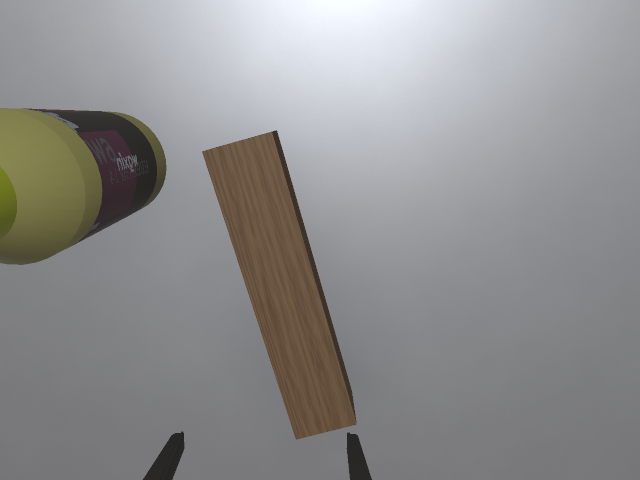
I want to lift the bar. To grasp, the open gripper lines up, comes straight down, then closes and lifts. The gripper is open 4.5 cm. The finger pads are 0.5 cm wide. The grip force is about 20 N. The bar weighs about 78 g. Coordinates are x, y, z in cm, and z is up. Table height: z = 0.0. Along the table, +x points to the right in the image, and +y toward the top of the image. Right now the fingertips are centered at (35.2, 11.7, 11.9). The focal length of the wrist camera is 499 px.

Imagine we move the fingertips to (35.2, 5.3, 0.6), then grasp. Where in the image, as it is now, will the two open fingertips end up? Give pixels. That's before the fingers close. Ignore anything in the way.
(246, 411) and (331, 412)

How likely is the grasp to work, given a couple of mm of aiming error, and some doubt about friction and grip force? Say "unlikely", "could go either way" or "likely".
unlikely

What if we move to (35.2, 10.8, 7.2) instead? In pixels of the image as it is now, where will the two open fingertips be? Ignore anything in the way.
(217, 382) and (338, 383)
